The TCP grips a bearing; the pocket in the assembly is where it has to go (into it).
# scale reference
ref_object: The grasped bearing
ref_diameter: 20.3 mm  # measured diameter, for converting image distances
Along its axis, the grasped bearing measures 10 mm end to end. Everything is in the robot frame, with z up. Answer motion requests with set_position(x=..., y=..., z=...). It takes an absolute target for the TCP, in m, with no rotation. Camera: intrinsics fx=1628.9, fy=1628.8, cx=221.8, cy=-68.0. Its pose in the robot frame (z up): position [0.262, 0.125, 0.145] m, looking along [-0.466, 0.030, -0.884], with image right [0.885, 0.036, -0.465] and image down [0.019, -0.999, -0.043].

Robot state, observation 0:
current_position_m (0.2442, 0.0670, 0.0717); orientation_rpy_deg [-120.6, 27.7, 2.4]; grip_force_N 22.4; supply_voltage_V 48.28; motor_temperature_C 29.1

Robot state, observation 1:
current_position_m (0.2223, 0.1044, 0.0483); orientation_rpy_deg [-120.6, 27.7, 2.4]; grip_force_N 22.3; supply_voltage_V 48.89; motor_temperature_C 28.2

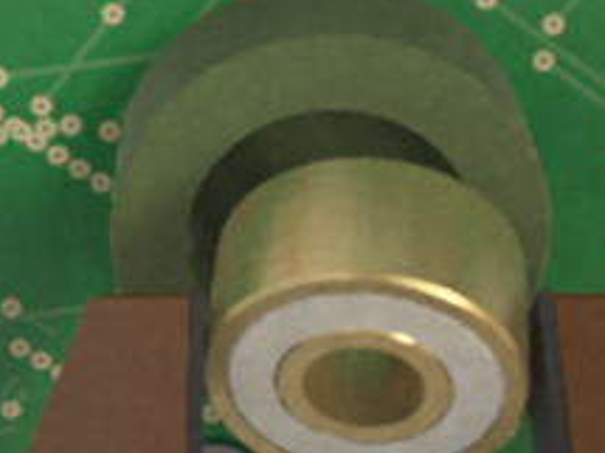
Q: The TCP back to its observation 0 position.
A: set_position(x=0.2442, y=0.0670, z=0.0717)
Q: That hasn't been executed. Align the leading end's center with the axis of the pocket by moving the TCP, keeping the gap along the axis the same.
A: set_position(x=0.2202, y=0.1027, z=0.0487)
